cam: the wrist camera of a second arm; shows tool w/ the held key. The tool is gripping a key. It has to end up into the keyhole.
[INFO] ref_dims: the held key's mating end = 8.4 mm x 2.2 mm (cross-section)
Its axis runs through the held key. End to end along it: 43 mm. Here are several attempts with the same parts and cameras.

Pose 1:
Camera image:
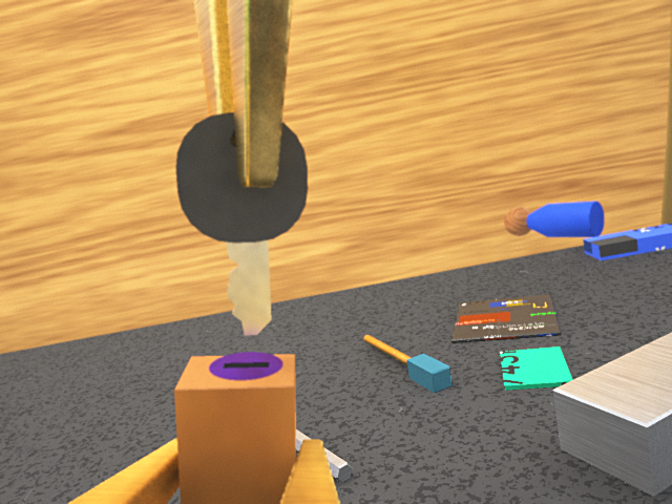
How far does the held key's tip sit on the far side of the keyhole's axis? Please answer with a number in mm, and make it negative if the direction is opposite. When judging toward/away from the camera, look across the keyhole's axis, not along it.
+4.1

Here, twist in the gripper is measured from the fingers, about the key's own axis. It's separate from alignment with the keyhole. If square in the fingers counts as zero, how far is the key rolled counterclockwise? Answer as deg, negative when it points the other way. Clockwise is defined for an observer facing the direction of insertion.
-25

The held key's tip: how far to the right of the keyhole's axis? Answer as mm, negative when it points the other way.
+1.1
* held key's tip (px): (250, 333)
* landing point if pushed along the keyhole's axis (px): (251, 357)
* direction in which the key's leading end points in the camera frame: [0.01, 0.98, 0.22]
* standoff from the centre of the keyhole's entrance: 5.2 mm

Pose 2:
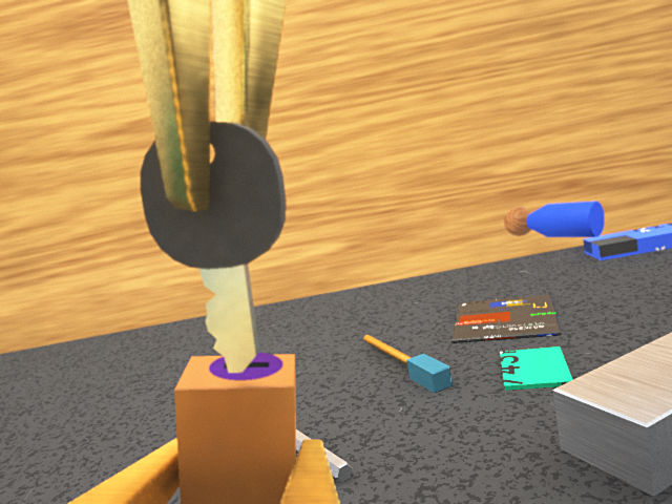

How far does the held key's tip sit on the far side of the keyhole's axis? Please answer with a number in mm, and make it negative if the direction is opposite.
-9.3

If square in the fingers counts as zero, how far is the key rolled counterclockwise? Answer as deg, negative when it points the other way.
+27

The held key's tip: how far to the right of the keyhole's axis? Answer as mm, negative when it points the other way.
-1.7
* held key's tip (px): (237, 370)
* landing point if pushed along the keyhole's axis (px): (237, 385)
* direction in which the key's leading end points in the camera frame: [0.10, 0.98, 0.18]
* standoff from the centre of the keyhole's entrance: 3.0 mm

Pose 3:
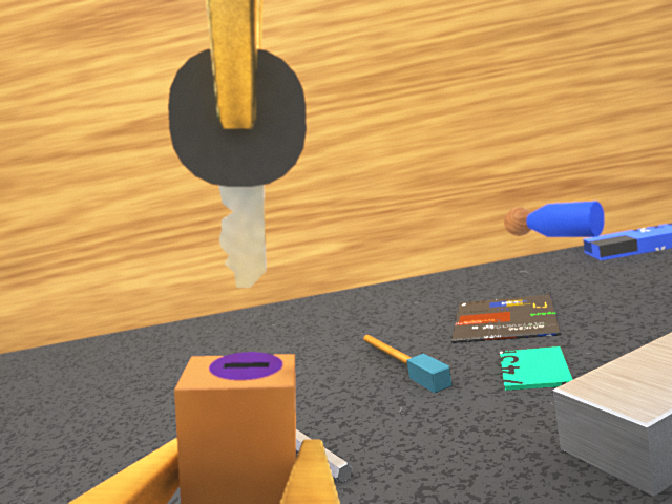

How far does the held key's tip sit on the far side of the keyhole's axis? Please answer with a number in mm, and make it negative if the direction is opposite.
0.0

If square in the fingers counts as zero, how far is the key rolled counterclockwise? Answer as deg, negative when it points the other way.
0

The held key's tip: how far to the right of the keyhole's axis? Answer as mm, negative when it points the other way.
0.0
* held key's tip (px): (244, 286)
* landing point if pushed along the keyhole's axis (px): (246, 365)
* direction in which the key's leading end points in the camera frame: [0.00, 0.98, 0.18]
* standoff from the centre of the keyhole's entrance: 16.0 mm

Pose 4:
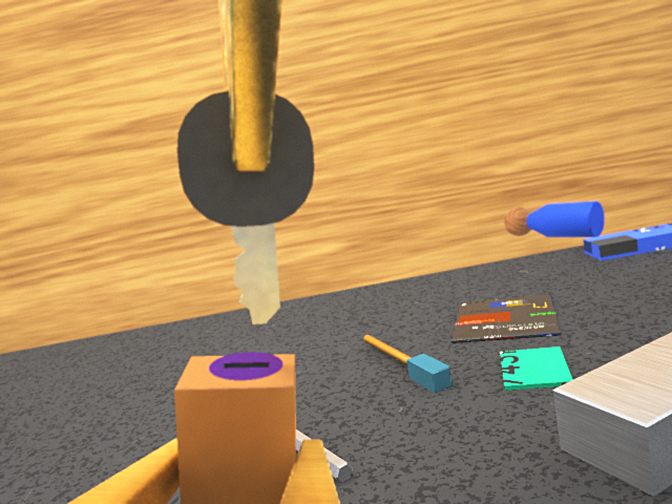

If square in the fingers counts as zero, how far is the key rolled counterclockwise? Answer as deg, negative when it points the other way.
-8

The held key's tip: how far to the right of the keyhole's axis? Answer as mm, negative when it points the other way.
+2.7
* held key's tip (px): (259, 322)
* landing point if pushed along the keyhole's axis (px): (260, 365)
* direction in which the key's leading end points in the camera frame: [0.05, 0.98, 0.19]
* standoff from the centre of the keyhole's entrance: 8.8 mm

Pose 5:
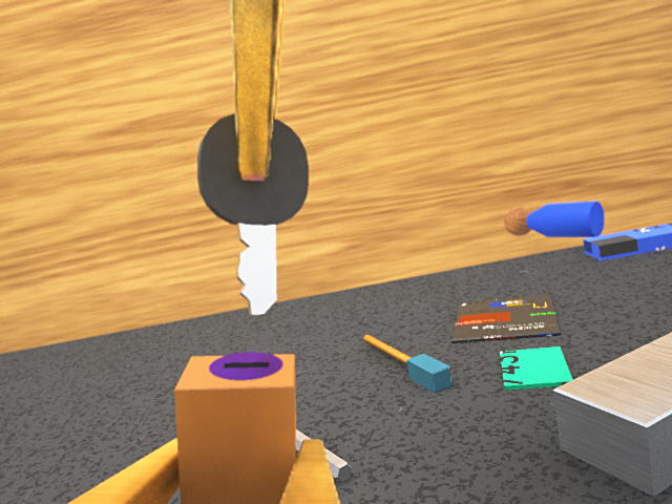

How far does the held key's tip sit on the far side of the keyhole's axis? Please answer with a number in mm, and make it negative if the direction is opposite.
+10.6

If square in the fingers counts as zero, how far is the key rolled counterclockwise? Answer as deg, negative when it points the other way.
+23

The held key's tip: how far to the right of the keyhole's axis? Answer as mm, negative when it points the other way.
+2.3
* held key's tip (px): (256, 314)
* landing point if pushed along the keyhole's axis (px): (257, 346)
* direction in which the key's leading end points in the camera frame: [0.02, 1.00, -0.09]
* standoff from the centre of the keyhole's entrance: 7.1 mm

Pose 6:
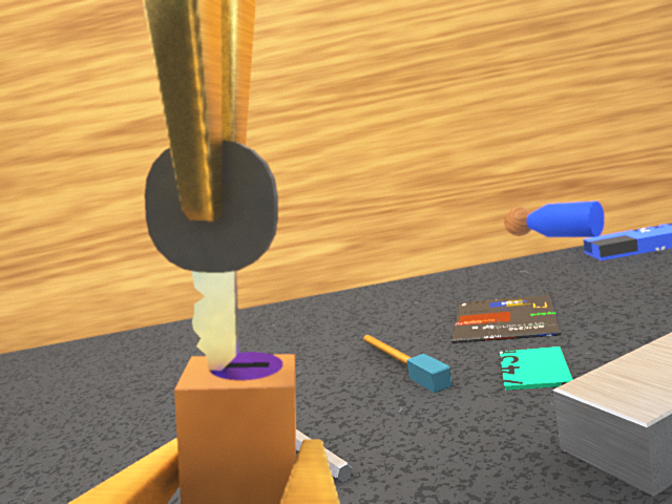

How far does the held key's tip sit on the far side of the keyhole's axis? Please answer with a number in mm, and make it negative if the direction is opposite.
-0.8

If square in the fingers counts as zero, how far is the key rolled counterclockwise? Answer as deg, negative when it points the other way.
+8

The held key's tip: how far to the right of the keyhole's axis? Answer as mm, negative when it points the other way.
-5.7
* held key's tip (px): (216, 368)
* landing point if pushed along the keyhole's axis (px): (216, 369)
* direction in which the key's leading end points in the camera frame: [0.00, 0.99, 0.15]
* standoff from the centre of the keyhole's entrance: 0.2 mm

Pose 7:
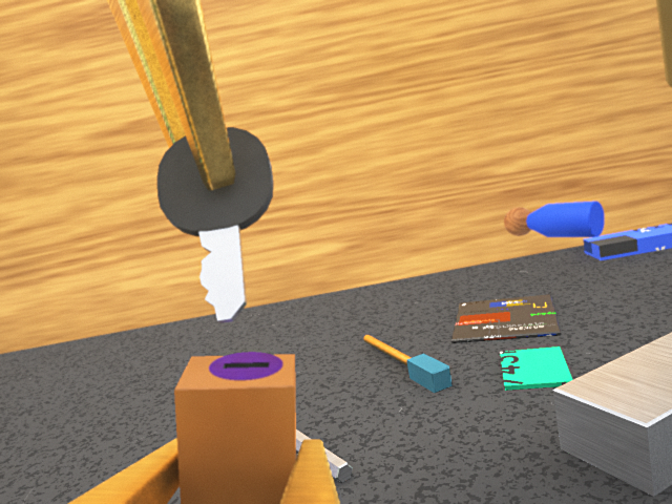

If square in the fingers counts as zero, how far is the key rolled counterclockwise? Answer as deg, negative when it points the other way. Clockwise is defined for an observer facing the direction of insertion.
-32

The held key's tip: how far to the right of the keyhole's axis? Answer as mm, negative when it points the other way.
-3.7
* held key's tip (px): (225, 320)
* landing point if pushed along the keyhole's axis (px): (227, 365)
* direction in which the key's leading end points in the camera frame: [0.14, 0.92, -0.37]
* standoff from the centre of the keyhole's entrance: 9.1 mm

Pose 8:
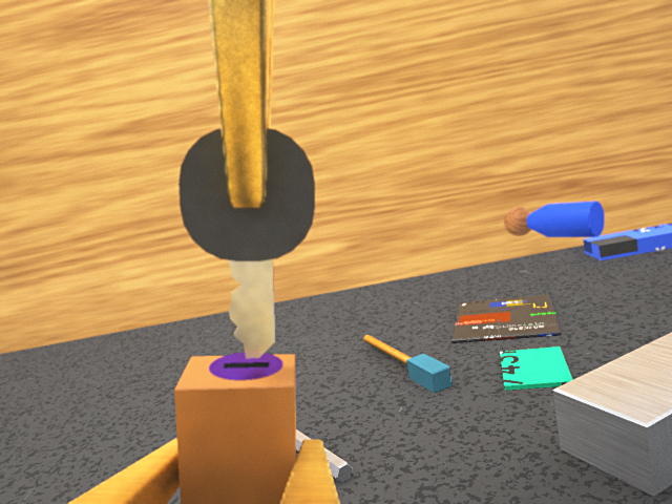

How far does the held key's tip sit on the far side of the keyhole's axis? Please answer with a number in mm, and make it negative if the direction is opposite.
-1.6

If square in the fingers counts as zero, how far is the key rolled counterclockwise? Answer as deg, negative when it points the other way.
0

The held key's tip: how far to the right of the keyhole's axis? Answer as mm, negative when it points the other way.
+1.3
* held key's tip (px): (252, 356)
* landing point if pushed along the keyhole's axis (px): (253, 368)
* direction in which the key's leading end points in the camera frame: [0.00, 0.98, 0.18]
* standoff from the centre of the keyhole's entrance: 2.4 mm
